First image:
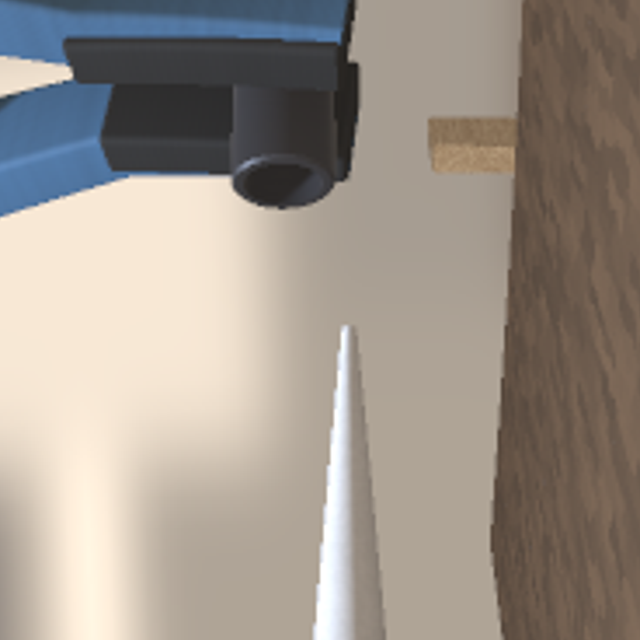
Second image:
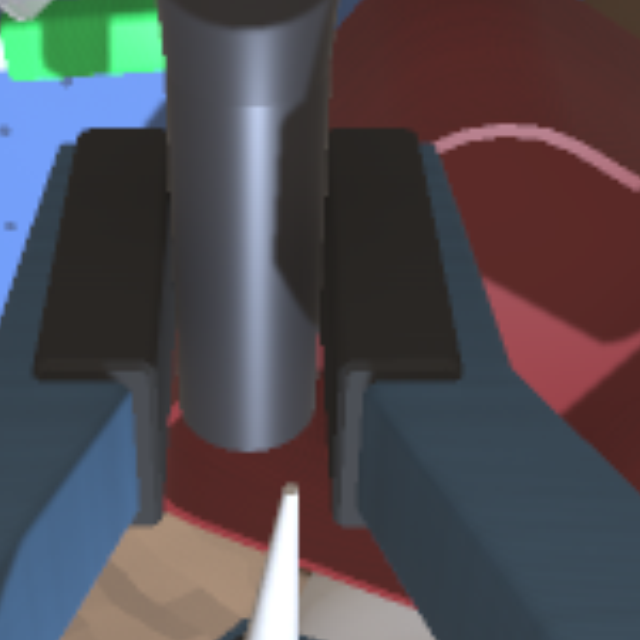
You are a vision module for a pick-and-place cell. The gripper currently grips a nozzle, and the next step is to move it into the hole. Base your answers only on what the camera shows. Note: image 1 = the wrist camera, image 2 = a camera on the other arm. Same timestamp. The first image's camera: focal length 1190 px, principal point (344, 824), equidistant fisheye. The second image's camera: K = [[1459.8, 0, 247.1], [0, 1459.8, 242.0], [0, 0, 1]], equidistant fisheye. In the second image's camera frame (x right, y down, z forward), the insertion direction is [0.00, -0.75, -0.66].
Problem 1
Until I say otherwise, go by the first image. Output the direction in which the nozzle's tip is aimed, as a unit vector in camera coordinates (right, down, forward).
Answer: [0.00, -1.00, -0.03]
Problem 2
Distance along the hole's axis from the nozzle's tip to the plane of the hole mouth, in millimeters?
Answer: 21.1 mm
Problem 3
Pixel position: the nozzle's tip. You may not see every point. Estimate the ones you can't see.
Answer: (349, 328)
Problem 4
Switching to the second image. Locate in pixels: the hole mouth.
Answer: (247, 402)
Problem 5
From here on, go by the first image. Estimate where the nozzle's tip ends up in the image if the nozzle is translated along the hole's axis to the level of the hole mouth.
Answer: (346, 161)
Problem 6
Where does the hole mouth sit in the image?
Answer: (283, 184)
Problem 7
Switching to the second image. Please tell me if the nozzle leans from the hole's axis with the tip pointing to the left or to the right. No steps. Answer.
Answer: right
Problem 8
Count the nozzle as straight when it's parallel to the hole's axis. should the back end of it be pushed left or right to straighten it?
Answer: right
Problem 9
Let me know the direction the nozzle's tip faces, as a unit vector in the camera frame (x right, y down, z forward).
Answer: [0.06, -0.76, -0.65]
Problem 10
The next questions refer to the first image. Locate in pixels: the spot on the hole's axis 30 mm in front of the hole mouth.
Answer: (282, 424)
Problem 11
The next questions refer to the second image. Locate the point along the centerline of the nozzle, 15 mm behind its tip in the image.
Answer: (280, 577)
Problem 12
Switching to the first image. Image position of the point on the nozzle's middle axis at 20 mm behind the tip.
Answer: (349, 513)
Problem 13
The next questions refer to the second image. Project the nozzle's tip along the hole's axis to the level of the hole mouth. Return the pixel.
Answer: (296, 343)
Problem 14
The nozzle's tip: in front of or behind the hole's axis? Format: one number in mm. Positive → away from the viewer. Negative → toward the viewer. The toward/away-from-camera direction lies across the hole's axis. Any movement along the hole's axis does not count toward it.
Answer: +7.4
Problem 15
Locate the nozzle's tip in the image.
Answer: (291, 489)
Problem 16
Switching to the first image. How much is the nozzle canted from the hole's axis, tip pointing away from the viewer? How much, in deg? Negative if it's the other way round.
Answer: -3
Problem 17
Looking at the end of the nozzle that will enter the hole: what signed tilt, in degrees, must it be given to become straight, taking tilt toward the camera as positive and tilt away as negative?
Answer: -3°
